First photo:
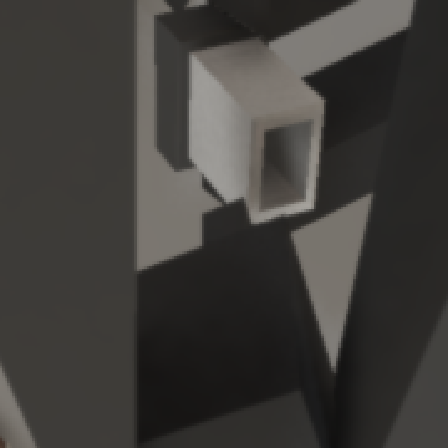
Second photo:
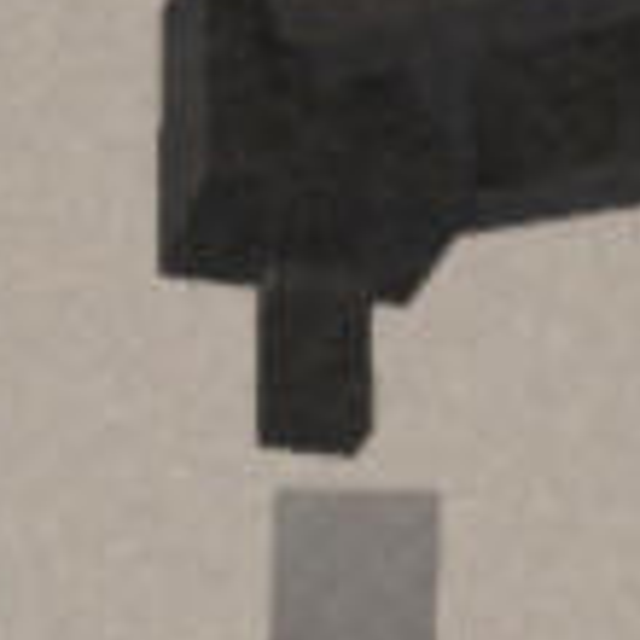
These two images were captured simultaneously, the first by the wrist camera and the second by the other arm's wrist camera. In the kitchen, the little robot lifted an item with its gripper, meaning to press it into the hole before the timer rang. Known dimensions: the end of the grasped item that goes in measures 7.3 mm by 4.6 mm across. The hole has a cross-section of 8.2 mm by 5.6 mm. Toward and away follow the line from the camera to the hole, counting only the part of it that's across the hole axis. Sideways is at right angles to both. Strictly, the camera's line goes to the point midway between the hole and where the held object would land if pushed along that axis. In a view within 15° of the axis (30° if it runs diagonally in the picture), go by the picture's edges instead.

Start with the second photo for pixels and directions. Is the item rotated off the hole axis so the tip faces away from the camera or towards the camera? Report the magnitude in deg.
21.8° towards
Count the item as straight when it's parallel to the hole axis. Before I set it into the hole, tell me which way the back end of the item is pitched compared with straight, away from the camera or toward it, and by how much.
Away from the camera by 21.8°
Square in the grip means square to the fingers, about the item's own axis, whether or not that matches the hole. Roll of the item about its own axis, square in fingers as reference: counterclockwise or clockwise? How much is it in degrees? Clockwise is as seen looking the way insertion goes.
21.8° counterclockwise
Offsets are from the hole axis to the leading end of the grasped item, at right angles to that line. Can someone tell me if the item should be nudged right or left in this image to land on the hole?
It should be nudged right.
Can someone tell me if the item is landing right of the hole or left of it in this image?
It's landing left of it.
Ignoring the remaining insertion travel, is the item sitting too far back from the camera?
Yes.
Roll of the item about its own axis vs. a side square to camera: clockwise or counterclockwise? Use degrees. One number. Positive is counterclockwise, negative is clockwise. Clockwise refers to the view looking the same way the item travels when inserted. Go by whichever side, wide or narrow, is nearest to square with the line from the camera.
17.1
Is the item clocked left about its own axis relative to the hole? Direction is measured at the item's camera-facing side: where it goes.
no
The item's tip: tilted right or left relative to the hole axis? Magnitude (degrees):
2.8° right
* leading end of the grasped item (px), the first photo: (233, 234)
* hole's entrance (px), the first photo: (285, 166)
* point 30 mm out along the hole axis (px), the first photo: (422, 314)
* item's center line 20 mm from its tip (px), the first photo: (239, 359)
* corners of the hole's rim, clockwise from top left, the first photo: (264, 130), (313, 119), (305, 200), (259, 212)
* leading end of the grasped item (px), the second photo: (315, 441)
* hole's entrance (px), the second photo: (361, 488)
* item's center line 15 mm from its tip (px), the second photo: (312, 254)
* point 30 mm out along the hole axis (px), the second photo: (374, 39)
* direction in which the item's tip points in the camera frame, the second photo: [0.01, 0.92, -0.39]
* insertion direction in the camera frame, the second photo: [-0.03, 1.00, -0.02]
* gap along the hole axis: 3 mm
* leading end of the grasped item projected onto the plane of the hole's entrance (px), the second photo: (314, 490)
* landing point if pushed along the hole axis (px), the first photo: (220, 219)
